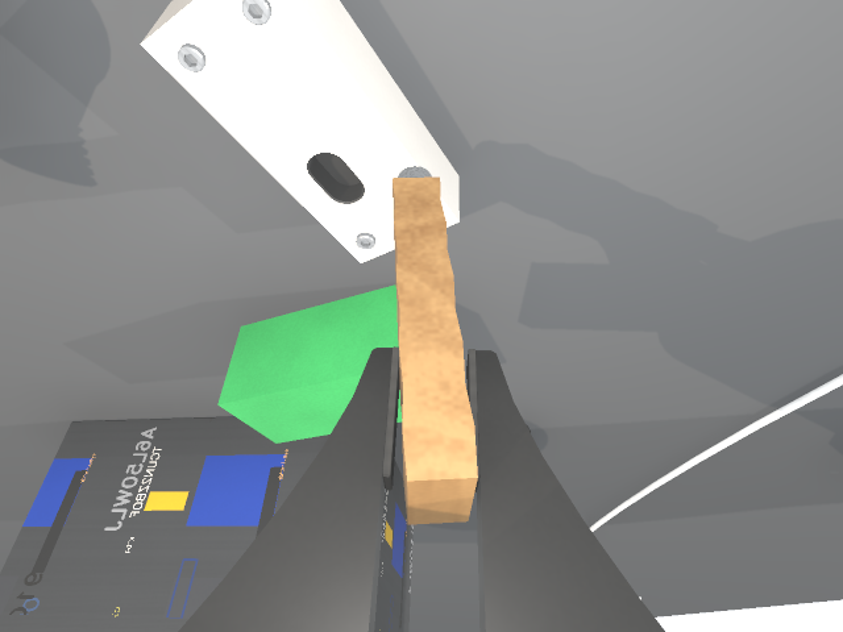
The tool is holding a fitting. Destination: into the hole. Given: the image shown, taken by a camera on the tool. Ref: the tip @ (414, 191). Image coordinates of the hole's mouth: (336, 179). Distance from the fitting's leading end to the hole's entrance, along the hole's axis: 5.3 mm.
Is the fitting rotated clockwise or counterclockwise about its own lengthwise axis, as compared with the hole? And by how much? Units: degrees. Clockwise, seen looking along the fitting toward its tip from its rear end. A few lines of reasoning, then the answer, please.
Across its tip, its midline runs from (397, 192) to (430, 191)
Matched to the hole, that would run from (400, 199) to (428, 183)
So it's rolled about 33° clockwise
So: 33° clockwise

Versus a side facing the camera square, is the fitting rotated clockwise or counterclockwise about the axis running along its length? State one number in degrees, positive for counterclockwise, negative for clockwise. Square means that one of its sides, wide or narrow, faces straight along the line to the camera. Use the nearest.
-4

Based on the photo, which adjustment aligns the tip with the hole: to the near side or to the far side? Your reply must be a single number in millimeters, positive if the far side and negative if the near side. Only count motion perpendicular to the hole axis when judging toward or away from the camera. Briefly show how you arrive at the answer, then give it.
Tip at (414, 191), hole at (336, 179)
Gap along the axis ≈ 5.3 mm
Pushed straight in, it lands at (415, 173)
Its miss has a component of 19.1 px to the near side
Scale that way ≈ 4.28 px/mm
Offset = 19.1 / 4.28 = 4.5 mm
So: +4.5

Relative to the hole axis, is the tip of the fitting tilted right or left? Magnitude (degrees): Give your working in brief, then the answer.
Tip at (414, 191)
50 mm back along its center line: (435, 443)
If it were straight, that would be at (397, 454)
The difference has a component of 33.1 px right
At about 8.13 px/mm, that's 33.1 / 8.13 = 4.1 mm
Its rear end leans asin(4.1 / 50) = 5° that way, so its tip points left
So: 5° left

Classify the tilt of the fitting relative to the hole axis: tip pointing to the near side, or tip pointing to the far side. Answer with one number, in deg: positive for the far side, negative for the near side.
+4

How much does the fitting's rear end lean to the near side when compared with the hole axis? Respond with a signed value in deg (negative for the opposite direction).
+4

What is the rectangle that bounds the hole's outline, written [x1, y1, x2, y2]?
[308, 154, 363, 202]

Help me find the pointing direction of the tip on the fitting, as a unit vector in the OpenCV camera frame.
[-0.06, -0.75, 0.65]

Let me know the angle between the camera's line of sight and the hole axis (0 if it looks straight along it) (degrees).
40

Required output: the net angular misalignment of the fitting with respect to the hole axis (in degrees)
6
